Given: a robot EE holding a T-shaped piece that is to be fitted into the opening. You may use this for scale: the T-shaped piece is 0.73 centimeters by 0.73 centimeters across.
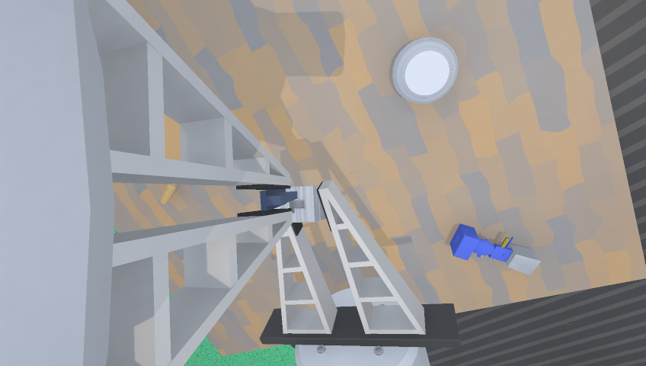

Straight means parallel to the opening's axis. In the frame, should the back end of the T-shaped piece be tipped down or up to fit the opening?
up
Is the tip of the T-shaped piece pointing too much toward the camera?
No
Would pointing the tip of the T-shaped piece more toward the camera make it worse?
No
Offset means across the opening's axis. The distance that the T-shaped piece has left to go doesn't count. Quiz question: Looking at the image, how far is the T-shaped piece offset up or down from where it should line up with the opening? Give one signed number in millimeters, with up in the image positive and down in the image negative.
+4.4 mm
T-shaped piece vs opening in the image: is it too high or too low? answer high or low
high
